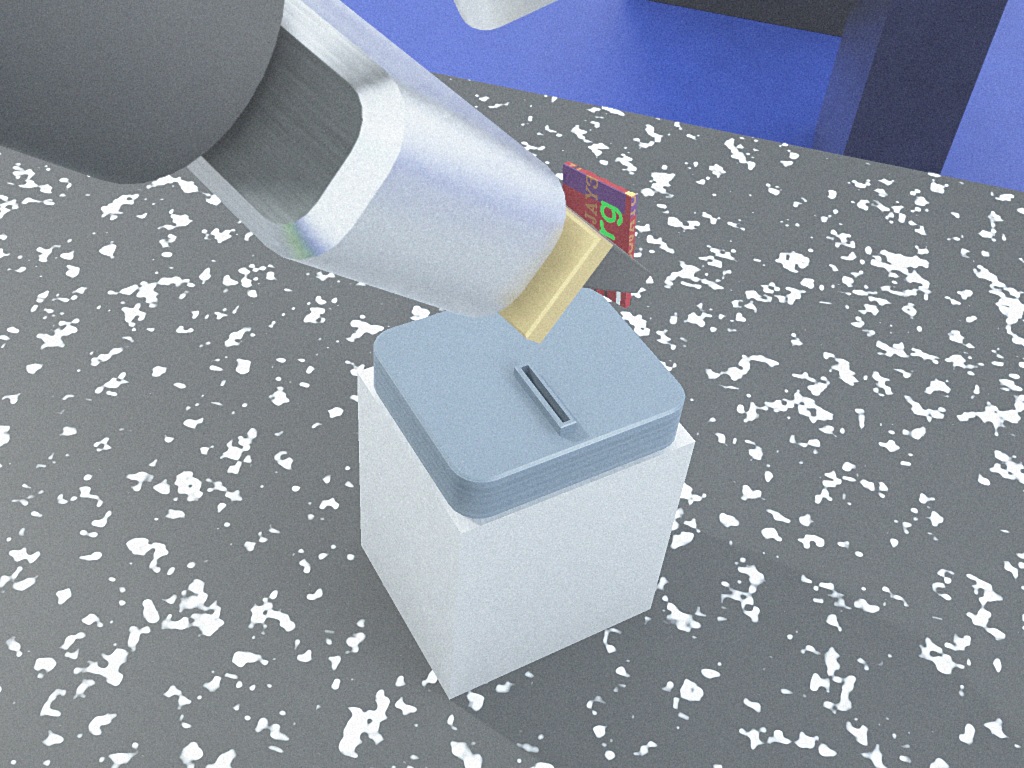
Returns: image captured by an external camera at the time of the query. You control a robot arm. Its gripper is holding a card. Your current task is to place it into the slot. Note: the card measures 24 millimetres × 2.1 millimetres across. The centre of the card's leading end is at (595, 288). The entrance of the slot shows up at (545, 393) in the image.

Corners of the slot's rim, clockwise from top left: (520, 367), (528, 365), (570, 419), (562, 422)
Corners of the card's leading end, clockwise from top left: (560, 272), (566, 269), (630, 305), (625, 308)
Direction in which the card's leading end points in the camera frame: [0.01, 0.80, 0.60]
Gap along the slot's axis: 45.3 mm
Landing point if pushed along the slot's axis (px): (576, 407)
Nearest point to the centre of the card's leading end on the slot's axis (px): (560, 274)
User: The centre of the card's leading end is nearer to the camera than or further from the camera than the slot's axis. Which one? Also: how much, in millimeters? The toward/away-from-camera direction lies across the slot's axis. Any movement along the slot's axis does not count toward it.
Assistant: 3.9 mm nearer
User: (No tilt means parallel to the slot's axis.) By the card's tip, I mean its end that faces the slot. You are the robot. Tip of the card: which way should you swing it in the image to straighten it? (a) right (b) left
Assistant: b
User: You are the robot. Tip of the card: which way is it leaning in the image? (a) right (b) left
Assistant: a
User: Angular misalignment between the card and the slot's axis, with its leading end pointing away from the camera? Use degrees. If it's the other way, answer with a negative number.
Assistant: -8
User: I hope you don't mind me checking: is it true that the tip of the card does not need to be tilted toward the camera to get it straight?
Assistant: Yes
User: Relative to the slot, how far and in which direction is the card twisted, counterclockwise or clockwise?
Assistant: It's twisted 12° counterclockwise.
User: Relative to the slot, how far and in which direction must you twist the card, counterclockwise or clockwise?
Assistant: Twist it 12° clockwise.
